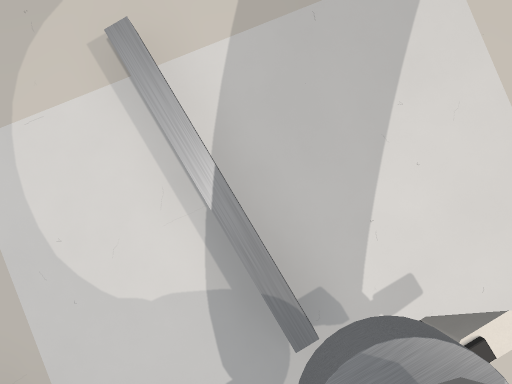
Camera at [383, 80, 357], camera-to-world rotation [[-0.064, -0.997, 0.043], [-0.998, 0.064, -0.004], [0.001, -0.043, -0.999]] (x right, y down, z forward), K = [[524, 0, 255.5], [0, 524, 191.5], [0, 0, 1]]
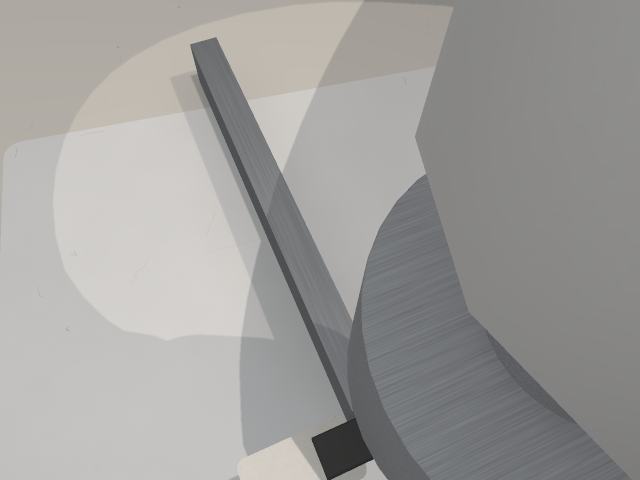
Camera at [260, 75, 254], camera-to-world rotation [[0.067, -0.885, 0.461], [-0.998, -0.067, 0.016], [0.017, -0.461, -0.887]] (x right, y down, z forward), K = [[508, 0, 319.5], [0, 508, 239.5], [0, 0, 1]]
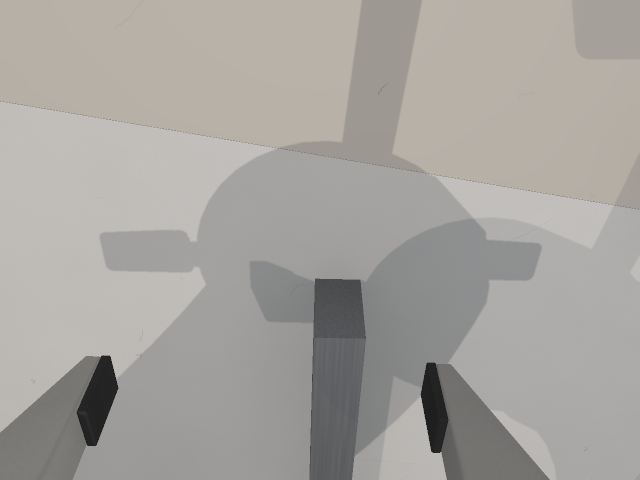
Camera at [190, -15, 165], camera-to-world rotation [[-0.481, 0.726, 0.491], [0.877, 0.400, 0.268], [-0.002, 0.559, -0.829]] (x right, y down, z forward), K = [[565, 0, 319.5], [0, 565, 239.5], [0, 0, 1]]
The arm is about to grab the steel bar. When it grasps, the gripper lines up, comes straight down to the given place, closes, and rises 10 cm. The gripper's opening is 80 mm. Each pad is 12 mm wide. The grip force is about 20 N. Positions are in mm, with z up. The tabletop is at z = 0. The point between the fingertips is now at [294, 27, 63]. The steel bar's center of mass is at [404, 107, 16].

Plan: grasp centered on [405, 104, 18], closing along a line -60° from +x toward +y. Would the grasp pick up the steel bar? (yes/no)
yes
